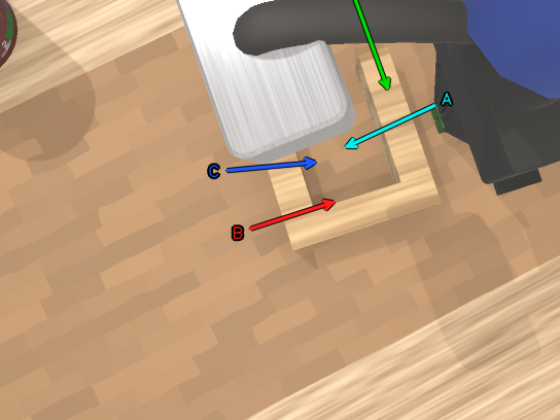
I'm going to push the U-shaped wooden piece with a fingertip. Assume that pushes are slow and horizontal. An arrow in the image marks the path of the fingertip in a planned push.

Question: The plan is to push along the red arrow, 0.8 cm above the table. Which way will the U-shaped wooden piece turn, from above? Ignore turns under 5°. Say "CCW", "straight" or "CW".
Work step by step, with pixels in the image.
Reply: The push goes from (251, 228) to (332, 202).
In the image, it goes mostly right.
The center of mass is at (344, 163).
The push's line passes below the center of mass.
Pushing right, below the center of mass, turns it counterclockwise.
Answer: CCW
